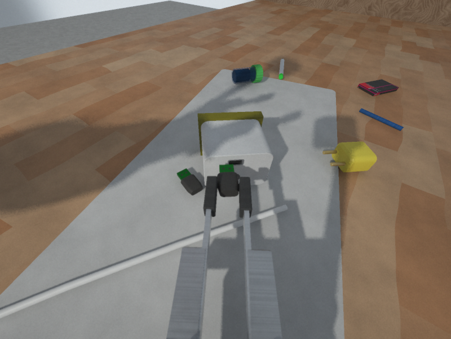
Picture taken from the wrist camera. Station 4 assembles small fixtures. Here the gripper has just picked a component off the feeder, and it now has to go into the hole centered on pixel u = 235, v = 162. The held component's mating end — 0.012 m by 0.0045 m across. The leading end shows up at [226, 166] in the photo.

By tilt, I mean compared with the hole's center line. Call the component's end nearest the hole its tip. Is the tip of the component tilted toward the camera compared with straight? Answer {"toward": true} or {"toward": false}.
{"toward": false}
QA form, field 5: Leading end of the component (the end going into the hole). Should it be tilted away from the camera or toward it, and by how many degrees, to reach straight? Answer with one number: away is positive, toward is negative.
-10°
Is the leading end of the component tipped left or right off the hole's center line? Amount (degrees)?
right, 2 deg
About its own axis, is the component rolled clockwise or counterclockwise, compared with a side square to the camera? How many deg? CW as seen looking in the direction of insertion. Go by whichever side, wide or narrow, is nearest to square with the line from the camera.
clockwise, 5 deg
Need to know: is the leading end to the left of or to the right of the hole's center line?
left
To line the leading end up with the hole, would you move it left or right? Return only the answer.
right
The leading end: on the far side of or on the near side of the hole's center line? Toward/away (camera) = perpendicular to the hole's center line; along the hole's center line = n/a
near side
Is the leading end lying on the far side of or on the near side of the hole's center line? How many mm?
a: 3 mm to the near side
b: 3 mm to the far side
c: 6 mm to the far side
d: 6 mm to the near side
d
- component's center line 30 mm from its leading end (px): [229, 191]
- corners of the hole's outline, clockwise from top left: [229, 160], [243, 160], [242, 164], [228, 164]
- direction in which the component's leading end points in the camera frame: [-0.06, -0.63, 0.77]
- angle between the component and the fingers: 11 deg
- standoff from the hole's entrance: 8 mm
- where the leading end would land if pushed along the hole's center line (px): [225, 159]
